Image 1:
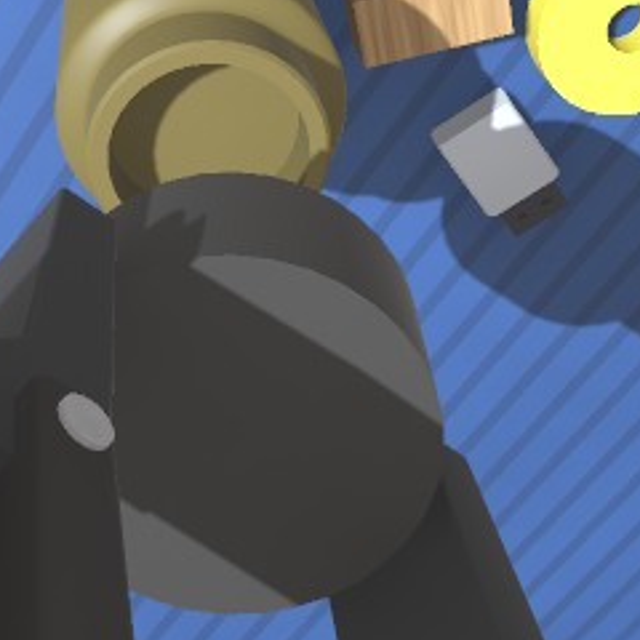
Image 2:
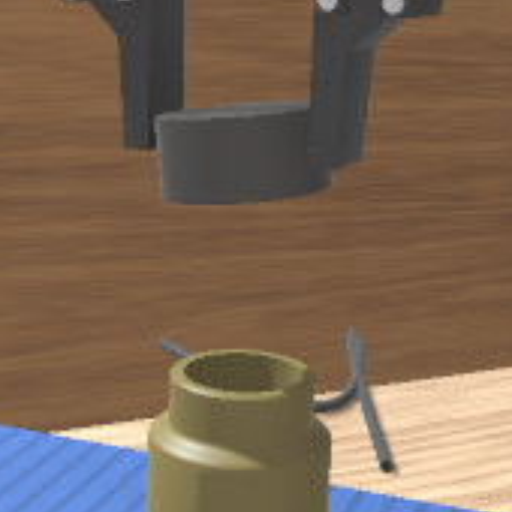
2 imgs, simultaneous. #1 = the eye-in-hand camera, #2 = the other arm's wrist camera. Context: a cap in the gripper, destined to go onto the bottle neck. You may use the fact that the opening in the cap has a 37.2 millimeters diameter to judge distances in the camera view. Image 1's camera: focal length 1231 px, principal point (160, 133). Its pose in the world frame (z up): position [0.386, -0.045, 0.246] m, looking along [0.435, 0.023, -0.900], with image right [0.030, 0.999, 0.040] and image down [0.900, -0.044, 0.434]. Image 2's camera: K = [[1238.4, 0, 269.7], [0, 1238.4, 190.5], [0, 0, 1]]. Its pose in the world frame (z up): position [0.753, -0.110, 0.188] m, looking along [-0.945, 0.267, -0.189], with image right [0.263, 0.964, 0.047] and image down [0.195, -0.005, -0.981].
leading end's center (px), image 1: (231, 340)
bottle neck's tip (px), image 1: (209, 157)
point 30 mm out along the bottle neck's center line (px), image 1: (227, 266)
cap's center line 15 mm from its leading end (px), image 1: (229, 417)
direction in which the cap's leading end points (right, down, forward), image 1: [0.07, -0.36, 0.93]
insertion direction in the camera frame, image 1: [-0.04, -0.43, 0.90]
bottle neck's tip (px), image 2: (243, 371)
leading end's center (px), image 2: (247, 191)
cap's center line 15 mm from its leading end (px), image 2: (242, 129)
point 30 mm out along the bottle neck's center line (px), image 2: (248, 255)
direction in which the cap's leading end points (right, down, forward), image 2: [0.07, 0.99, 0.14]
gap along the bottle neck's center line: 46.0 mm
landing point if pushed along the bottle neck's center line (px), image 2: (239, 371)
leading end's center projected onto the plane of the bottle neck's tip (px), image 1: (202, 156)

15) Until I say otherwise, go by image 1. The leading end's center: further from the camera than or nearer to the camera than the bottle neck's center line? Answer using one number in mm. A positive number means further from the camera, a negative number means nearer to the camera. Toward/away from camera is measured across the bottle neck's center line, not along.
-0.3

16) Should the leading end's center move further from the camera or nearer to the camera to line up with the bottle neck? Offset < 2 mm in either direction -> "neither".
neither

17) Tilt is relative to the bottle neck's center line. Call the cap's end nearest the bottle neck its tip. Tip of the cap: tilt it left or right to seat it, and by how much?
Left by 5°

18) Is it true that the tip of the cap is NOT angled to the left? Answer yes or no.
yes

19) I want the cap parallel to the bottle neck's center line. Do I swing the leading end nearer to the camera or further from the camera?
nearer

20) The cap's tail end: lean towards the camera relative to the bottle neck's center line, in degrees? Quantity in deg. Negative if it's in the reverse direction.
5

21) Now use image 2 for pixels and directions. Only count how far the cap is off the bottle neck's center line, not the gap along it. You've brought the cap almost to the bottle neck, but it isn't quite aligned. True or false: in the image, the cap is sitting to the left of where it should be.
True

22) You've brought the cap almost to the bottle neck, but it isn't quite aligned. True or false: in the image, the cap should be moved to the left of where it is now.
False
